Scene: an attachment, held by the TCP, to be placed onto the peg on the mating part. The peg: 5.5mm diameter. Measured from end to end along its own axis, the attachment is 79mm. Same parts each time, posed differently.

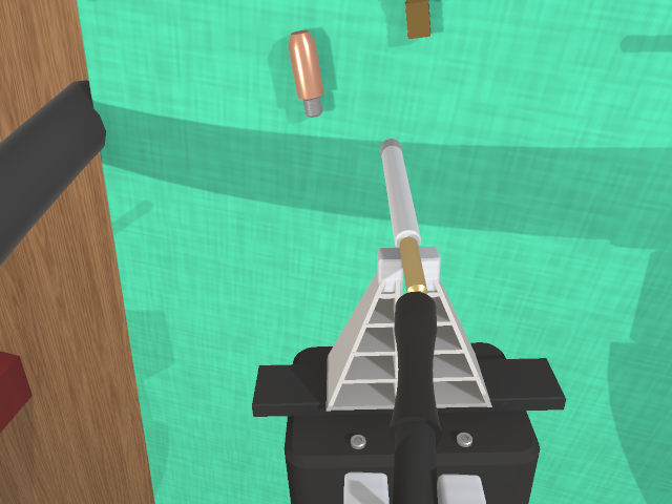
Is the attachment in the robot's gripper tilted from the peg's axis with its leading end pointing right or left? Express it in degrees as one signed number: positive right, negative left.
6
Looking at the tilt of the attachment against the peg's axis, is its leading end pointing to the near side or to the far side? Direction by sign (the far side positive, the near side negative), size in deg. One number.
3
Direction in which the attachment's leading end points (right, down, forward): [0.13, -0.54, 0.83]

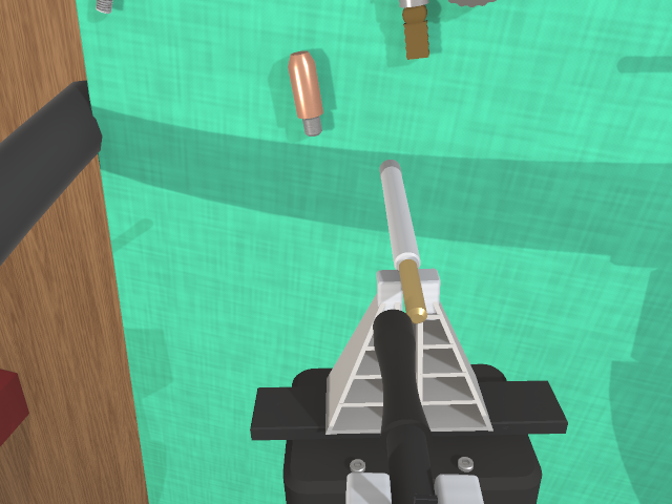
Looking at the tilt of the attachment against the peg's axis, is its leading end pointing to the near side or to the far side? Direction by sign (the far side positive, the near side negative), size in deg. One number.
7
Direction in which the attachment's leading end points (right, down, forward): [0.03, -0.44, 0.90]

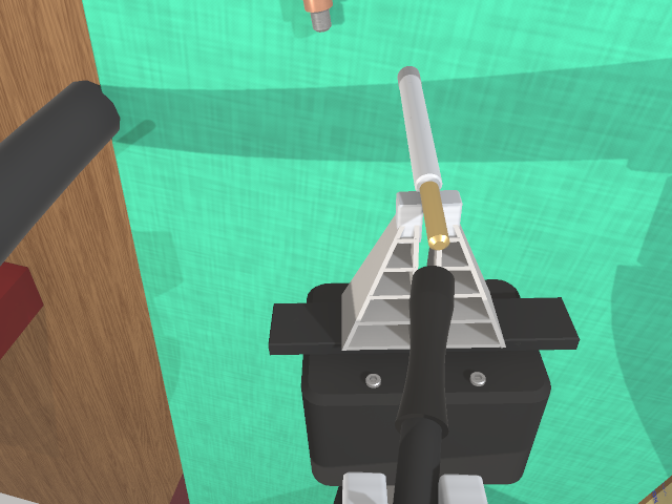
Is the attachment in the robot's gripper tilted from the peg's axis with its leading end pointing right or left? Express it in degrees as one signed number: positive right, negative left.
10
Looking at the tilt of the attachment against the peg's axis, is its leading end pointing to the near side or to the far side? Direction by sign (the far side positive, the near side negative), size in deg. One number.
3
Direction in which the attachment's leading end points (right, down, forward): [0.19, -0.68, 0.71]

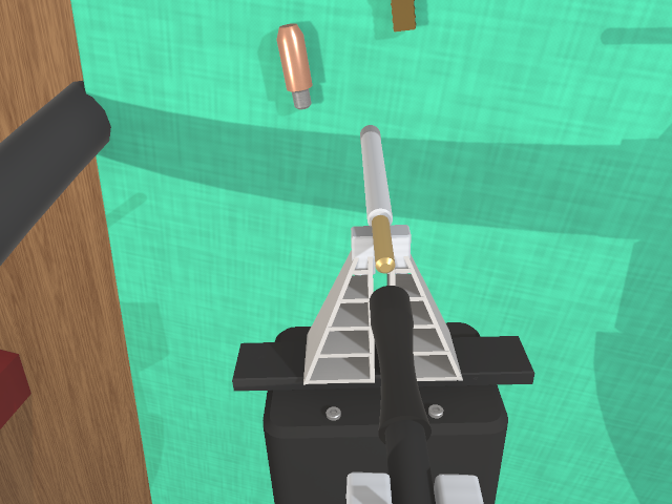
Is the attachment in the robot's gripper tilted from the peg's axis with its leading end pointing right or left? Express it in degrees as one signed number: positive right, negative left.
0
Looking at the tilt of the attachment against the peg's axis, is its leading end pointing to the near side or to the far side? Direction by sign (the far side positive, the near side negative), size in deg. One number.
0
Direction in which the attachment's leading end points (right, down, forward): [0.01, -0.57, 0.82]

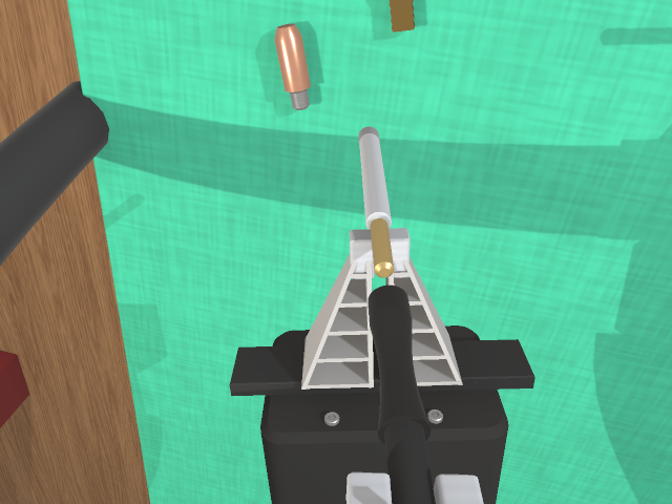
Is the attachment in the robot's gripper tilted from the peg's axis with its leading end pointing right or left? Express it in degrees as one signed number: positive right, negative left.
0
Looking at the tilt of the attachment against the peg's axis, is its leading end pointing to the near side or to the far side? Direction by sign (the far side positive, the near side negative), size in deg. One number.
0
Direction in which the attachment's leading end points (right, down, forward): [0.01, -0.57, 0.82]

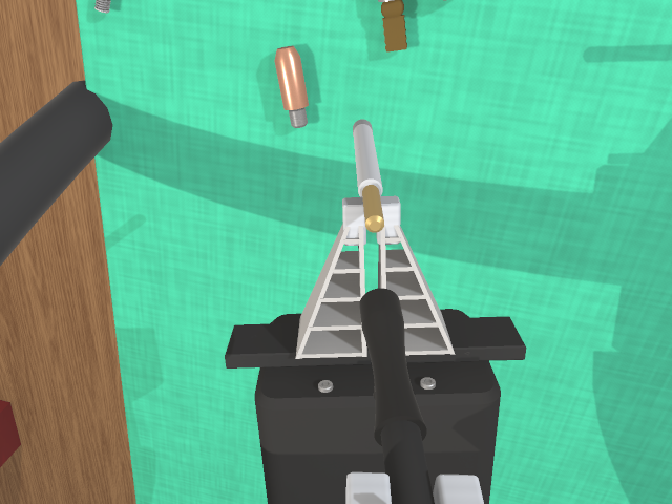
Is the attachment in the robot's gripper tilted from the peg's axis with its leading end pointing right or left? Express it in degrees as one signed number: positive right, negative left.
-2
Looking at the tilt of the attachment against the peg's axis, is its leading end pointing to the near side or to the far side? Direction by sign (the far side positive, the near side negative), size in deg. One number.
-5
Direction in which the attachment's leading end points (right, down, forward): [-0.03, -0.55, 0.83]

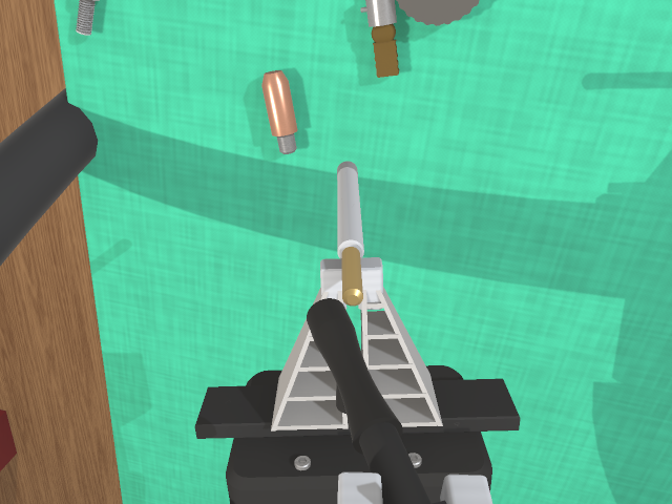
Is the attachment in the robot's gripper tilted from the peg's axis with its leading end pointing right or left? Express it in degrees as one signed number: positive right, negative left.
-16
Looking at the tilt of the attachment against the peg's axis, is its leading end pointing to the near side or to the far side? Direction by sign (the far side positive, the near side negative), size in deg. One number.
-2
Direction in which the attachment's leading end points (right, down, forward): [-0.26, -0.50, 0.83]

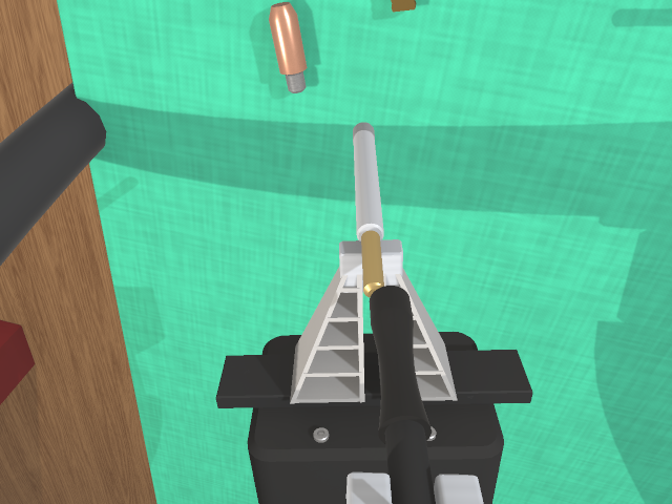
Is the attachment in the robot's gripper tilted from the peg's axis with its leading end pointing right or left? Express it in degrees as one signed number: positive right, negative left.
-1
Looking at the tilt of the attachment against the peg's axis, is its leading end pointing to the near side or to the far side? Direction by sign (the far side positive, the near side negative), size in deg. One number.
3
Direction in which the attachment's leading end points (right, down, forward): [0.01, -0.57, 0.82]
